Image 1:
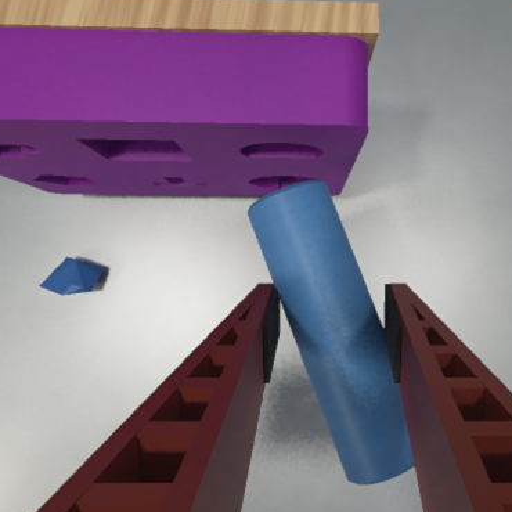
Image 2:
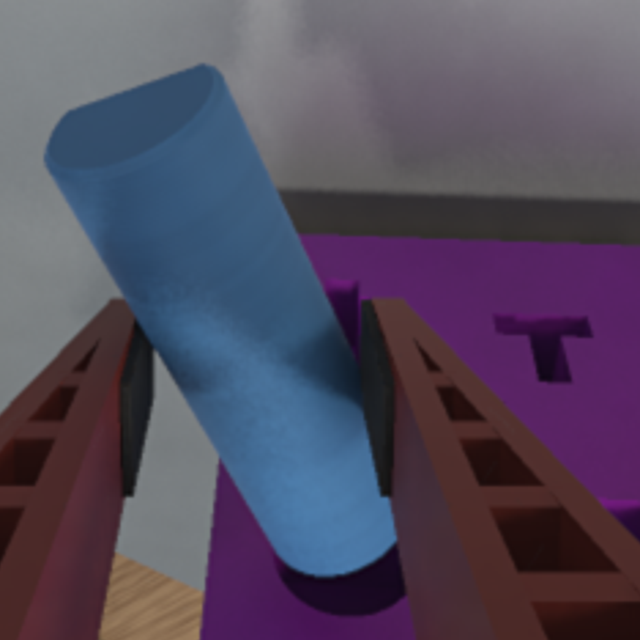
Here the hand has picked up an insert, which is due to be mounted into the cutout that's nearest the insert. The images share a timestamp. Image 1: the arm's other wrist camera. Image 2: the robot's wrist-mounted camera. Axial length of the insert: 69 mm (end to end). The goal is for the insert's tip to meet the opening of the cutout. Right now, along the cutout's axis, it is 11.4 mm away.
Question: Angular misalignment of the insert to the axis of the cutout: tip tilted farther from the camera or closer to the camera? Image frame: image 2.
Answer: farther
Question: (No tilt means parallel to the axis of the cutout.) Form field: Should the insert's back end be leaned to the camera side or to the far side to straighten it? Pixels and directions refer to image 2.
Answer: The back end should be leaned 2.8° to the far side.
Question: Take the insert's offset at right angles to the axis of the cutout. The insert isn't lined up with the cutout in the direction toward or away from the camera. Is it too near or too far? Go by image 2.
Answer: Too near
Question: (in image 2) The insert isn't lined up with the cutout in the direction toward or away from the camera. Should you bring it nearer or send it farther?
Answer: Farther
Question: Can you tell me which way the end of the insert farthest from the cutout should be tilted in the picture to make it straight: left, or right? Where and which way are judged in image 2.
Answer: Right
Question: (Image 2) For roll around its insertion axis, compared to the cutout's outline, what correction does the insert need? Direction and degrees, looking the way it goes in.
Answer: Clockwise 3.2°
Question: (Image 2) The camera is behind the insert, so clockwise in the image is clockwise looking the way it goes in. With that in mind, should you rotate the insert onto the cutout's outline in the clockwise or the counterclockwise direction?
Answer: Rotate it in the clockwise direction.
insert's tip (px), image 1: (285, 194)
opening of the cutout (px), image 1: (281, 152)
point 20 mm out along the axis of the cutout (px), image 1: (280, 229)
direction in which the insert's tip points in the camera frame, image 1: [-0.37, -0.92, 0.12]
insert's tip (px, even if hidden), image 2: (341, 510)
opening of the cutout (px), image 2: (346, 550)
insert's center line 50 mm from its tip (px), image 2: (201, 245)
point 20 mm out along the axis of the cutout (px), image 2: (352, 456)
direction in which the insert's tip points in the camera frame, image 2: [0.37, 0.78, 0.51]
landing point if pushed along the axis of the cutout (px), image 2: (338, 562)
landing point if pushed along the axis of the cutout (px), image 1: (286, 150)
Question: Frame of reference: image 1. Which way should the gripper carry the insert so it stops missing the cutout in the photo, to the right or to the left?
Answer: It should carry it to the left.
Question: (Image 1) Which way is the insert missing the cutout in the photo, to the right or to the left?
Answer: It's missing it to the right.
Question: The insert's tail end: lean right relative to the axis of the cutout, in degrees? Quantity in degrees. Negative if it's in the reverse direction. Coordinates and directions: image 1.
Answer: +21.3
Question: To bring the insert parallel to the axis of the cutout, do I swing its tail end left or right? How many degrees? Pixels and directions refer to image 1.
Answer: left, 21.3 degrees
